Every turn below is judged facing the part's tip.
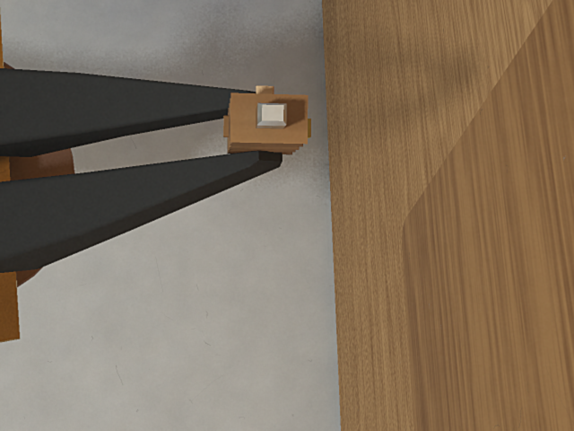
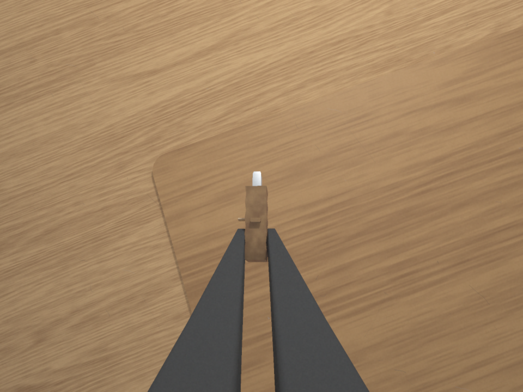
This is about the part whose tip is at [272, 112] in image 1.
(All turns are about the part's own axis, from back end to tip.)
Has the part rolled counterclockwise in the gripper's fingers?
no
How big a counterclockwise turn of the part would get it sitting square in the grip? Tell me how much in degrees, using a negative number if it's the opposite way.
4.2
